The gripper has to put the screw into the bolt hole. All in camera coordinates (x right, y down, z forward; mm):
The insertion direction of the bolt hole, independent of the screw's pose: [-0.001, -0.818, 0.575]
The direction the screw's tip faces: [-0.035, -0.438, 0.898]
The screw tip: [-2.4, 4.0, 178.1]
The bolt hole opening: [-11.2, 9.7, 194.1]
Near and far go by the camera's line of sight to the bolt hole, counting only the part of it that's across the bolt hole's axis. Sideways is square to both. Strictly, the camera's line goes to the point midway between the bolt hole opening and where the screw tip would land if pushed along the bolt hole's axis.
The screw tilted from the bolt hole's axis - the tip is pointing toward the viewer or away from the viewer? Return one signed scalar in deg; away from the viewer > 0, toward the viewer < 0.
28.9
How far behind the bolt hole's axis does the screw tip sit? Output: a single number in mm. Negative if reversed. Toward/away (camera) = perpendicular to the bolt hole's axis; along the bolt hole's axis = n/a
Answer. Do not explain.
-16.7
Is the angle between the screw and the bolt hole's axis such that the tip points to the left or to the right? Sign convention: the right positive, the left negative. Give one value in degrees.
-0.8
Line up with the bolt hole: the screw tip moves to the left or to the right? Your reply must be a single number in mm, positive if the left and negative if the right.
8.1
